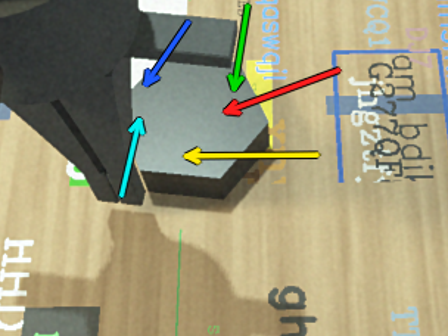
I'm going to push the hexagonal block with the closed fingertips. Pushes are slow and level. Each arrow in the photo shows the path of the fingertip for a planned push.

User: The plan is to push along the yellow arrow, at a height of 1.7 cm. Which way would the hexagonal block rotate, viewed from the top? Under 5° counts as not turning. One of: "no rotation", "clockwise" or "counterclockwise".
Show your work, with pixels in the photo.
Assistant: The push goes from [317, 154] to [186, 156].
In the photo, it goes mostly left.
The center of mass is at [193, 126]. Projected to the push's height, it's at [192, 121].
The push's line passes below the center of mass.
Pushing left, below the center of mass, turns it clockwise.
Answer: clockwise
